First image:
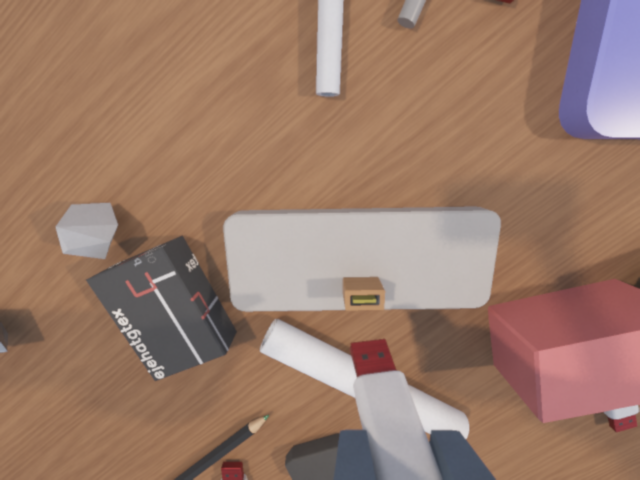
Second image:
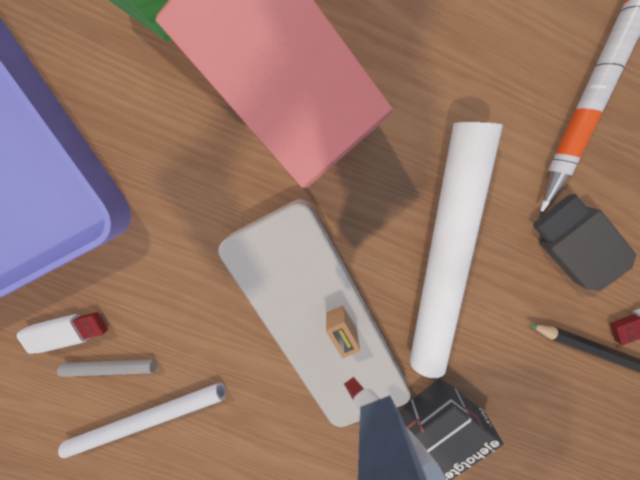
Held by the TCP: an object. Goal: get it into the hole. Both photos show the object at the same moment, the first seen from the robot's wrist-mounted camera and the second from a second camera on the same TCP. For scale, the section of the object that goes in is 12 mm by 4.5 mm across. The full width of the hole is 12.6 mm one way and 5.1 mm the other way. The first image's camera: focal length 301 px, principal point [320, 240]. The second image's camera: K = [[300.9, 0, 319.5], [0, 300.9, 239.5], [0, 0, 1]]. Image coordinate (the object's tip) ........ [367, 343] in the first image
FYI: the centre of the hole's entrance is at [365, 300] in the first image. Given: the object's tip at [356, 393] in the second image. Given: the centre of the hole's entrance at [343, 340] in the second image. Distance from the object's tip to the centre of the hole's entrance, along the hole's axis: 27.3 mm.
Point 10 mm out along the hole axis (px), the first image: [368, 312]
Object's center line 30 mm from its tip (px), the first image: [398, 446]
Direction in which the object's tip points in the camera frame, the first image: [-0.15, -0.63, 0.76]
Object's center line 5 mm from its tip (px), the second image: [361, 400]
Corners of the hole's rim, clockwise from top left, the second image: [331, 332], [342, 327], [354, 349], [344, 353]
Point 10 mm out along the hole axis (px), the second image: [344, 356]
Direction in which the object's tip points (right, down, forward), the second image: [-0.27, 0.01, 0.96]
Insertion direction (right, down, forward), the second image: [0.03, -0.31, 0.95]
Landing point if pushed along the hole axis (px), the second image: [350, 344]
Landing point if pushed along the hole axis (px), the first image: [357, 304]
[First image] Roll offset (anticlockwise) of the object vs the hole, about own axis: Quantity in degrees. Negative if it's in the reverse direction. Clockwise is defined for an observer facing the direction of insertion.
-1
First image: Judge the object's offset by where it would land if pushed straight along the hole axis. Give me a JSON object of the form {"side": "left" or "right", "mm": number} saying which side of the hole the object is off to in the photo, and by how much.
{"side": "left", "mm": 3.5}
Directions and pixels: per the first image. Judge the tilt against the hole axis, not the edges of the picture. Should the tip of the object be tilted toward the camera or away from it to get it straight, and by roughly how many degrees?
Away from the camera, 25°
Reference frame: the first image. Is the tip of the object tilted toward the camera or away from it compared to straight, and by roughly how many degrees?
Toward the camera, 25°
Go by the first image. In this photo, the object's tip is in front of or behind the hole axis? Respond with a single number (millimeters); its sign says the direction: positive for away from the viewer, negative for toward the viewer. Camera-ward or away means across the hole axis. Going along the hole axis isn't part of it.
1.2
